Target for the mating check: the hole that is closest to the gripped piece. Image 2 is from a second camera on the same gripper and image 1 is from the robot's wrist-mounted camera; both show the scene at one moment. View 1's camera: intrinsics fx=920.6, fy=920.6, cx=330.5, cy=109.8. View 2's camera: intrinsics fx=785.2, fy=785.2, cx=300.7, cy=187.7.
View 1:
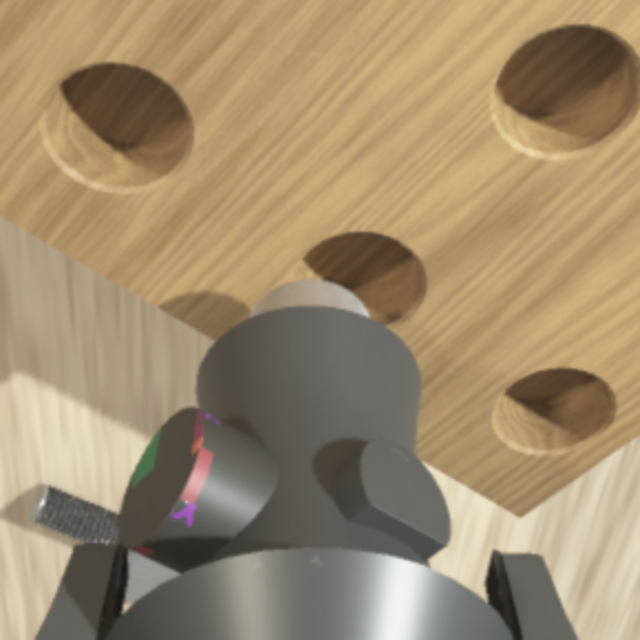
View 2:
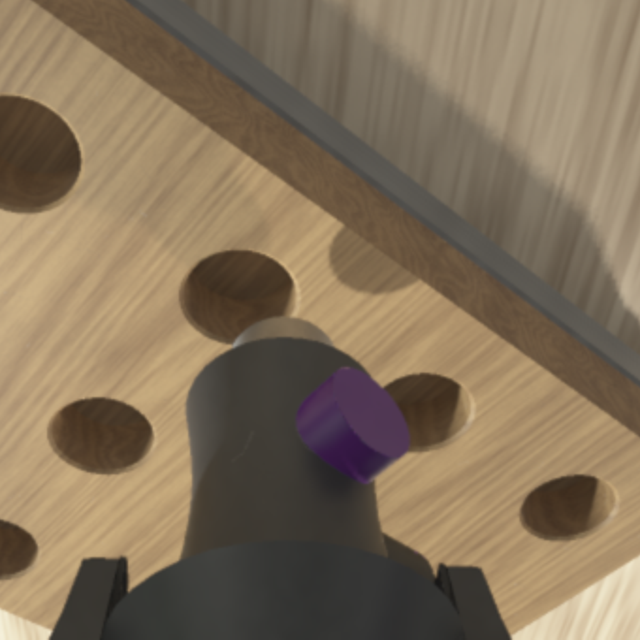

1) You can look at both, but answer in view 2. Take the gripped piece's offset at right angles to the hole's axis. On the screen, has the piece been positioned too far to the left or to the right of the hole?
It has been positioned too far to the right.

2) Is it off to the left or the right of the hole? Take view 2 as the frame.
right

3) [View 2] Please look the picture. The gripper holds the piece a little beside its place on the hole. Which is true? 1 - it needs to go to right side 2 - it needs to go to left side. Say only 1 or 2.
2

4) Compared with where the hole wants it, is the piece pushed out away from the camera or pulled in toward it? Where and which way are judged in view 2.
Pushed out

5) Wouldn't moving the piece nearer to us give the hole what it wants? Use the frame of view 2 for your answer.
Yes
